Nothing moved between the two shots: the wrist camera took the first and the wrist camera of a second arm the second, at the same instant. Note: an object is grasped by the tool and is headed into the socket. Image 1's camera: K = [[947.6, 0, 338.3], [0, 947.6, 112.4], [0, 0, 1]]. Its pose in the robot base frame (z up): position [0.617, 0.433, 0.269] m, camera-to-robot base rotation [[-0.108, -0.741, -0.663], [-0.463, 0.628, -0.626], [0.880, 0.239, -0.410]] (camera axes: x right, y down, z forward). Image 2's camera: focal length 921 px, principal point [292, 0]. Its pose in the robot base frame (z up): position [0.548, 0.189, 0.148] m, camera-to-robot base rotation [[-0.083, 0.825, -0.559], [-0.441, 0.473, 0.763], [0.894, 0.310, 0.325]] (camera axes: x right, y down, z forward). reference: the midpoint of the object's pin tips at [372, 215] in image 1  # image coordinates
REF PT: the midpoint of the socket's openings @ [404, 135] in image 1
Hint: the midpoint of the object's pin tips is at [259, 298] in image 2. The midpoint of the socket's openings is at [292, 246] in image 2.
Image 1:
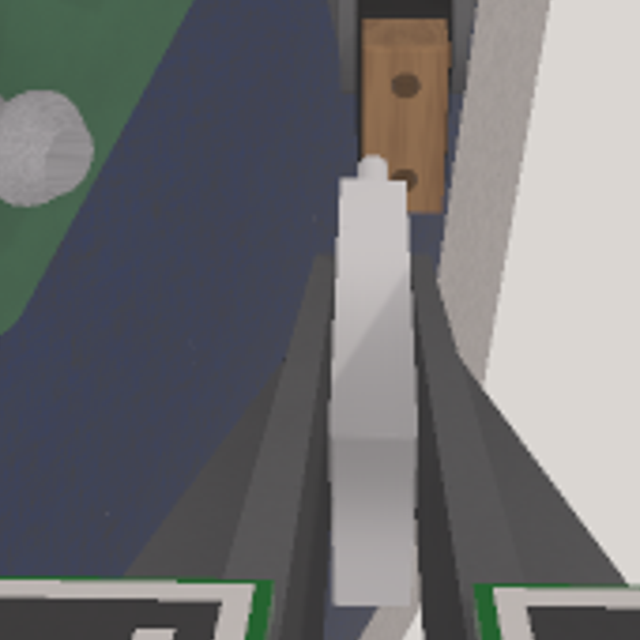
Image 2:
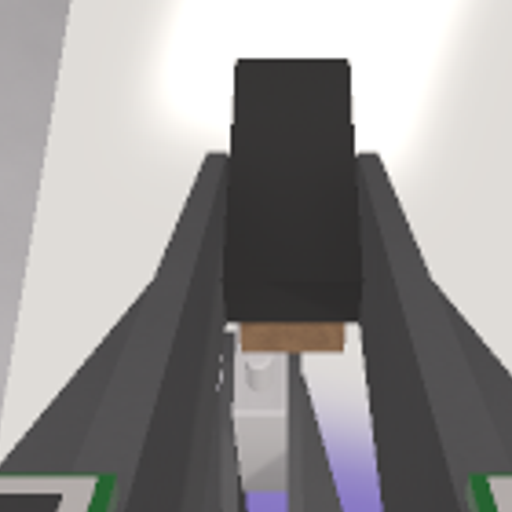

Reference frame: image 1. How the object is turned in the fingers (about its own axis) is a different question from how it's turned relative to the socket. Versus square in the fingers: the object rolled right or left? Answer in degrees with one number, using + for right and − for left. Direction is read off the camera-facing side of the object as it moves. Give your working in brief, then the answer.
Across its tip, its midline runs from [358, 215] to [386, 215]
Square in the fingers, that would run from [358, 215] to [386, 215]
So it's rolled about 0°
So: 0
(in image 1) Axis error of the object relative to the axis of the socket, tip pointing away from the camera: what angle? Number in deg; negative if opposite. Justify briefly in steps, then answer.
Tip at [372, 215]
50 mm back along its center line: [372, 475]
If it were straight, that would be at [372, 464]
The difference has a component of 10.6 px farther from the camera
At about 5.57 px/mm, that's 10.6 / 5.57 = 1.9 mm
Its tail end leans asin(1.9 / 50) = 2° that way, so its tip points closer to the camera
So: -2
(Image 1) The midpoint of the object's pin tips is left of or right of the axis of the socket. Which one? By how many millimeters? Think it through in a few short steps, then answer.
Tip at [372, 215], socket at [404, 135]
Gap along the axis ≈ 21.6 mm
Pushed straight in, it lands at [372, 146]
Its miss has a component of 32.7 px left
Scale that way ≈ 5.42 px/mm
Offset = 32.7 / 5.42 = 6.0 mm
So: Left, 6.0 mm
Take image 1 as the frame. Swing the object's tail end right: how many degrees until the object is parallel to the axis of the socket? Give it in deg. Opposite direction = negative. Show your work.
Tip at [372, 215]
50 mm back along its center line: [372, 475]
If it were straight, that would be at [372, 464]
The difference has a component of 0.5 px left
At about 8.27 px/mm, that's 0.5 / 8.27 = 0.1 mm
Its tail end leans asin(0.1 / 50) = 0° that way
So: 0
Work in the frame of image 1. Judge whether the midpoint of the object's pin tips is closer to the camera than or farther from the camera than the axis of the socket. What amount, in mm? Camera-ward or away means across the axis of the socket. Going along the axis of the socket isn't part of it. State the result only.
Farther, 2.2 mm
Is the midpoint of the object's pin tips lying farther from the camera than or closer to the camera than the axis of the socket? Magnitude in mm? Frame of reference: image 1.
Farther, 2.2 mm
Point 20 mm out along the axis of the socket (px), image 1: [408, 198]
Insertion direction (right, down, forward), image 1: [0.03, -0.51, 0.86]
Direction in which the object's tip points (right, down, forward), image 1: [0.03, -0.54, 0.84]
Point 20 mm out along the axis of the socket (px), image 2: [292, 306]
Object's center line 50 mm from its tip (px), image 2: [265, 401]
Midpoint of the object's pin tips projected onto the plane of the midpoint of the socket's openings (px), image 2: [256, 233]
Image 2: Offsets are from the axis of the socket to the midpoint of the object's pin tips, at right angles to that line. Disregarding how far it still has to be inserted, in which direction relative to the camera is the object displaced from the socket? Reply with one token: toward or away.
away
